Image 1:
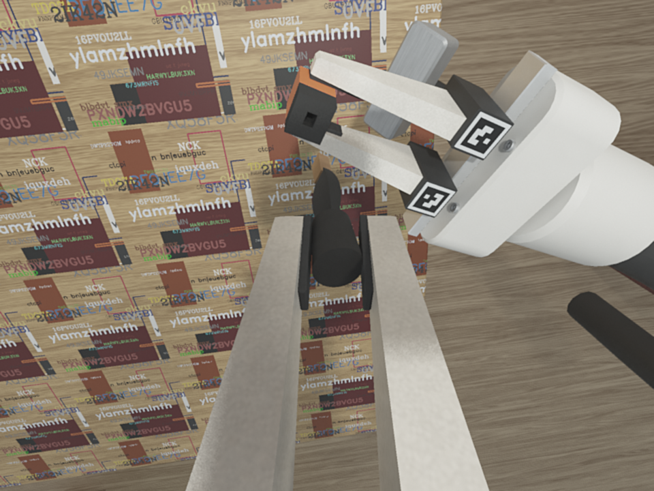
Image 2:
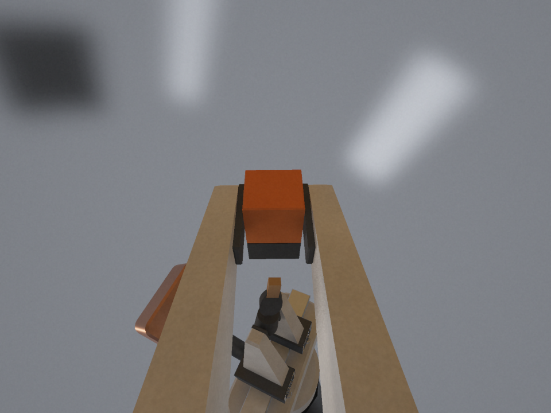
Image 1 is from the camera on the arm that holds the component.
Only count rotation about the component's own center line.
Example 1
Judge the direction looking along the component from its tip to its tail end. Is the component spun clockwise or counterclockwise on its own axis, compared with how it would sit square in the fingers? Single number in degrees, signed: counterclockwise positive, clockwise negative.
26.9
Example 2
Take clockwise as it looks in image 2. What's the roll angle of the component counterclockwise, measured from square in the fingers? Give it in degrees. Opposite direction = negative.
26.9
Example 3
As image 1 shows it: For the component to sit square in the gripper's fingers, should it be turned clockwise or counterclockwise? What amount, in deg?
26.9 deg counterclockwise
